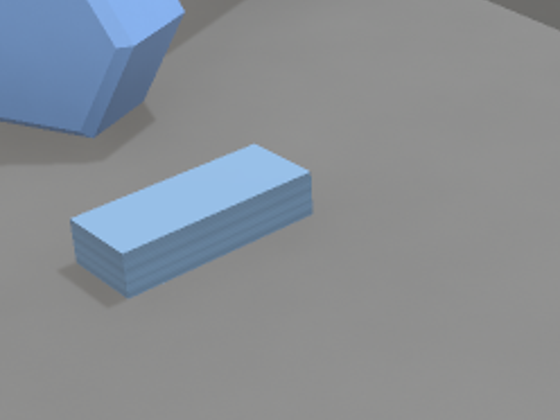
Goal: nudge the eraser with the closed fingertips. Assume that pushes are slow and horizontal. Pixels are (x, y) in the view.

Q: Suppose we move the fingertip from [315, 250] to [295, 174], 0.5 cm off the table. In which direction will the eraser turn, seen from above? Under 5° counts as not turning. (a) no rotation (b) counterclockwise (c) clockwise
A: b
